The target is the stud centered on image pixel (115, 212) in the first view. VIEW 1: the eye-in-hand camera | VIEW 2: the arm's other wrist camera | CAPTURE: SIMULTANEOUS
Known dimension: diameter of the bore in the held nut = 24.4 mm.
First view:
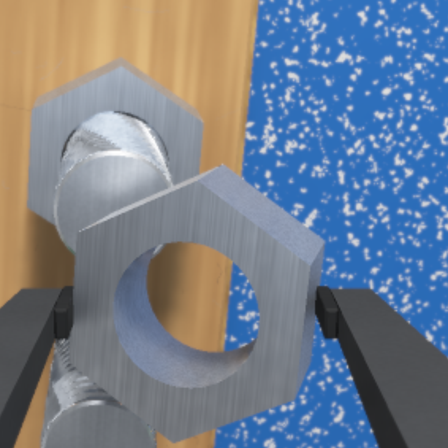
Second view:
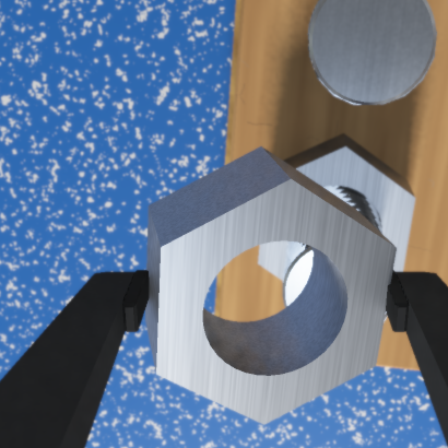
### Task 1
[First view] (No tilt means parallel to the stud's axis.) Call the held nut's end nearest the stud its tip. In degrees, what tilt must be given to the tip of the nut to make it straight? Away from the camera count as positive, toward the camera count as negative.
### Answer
-6°

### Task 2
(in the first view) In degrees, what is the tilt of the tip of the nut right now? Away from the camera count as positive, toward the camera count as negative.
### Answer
+6°

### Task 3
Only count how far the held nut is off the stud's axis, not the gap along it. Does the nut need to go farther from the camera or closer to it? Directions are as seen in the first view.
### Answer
Closer to the camera, by 13 mm.

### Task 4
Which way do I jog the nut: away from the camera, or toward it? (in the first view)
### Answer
toward

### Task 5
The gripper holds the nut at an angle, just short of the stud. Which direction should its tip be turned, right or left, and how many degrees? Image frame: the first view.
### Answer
Left, 16 degrees
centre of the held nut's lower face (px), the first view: [211, 286]
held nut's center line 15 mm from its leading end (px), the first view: [192, 307]
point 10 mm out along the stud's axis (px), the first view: [115, 225]
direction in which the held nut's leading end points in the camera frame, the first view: [0.23, -0.21, 0.95]
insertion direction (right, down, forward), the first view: [-0.07, -0.28, 0.96]
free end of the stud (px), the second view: [337, 294]
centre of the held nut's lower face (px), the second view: [250, 263]
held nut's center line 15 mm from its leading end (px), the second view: [268, 297]
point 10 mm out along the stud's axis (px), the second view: [338, 312]
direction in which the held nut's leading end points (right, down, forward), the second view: [-0.23, -0.43, 0.87]
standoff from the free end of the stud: 13 mm
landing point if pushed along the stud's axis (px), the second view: [255, 242]
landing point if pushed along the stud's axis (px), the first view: [205, 265]
